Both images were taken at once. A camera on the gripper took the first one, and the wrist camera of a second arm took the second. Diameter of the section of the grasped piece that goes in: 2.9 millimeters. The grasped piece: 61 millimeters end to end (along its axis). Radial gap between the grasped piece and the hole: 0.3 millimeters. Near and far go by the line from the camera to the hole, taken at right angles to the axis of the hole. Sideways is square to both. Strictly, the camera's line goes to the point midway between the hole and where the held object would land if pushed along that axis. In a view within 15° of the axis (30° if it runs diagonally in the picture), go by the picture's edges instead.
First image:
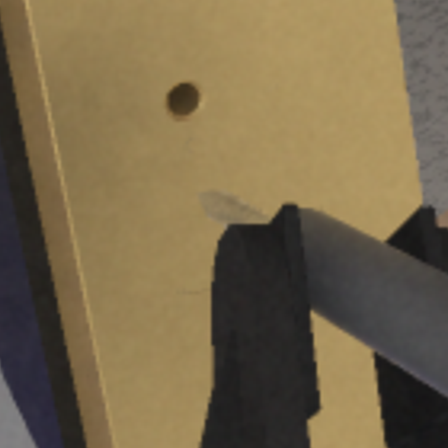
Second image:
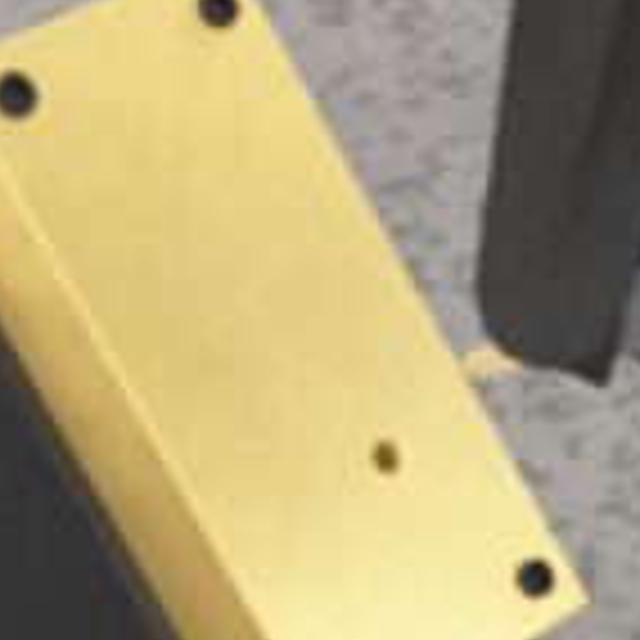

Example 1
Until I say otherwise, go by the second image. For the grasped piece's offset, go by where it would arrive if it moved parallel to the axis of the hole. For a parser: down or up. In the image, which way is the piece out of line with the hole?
up

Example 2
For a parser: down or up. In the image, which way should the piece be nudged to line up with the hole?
down

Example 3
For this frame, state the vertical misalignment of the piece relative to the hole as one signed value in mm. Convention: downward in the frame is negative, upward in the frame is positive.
+4.1 mm

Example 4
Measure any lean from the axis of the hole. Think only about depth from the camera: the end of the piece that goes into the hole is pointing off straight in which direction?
Away from the camera

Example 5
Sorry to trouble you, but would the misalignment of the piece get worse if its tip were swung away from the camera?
Yes

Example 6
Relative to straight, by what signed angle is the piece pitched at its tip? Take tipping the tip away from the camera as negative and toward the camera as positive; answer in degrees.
-5°

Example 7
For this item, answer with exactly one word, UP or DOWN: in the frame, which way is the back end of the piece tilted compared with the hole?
DOWN

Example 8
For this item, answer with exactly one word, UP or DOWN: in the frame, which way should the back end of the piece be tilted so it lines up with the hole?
UP

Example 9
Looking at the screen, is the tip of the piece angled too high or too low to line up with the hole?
Too high

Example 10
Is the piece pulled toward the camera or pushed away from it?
pushed

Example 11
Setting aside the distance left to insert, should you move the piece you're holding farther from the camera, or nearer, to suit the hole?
Nearer
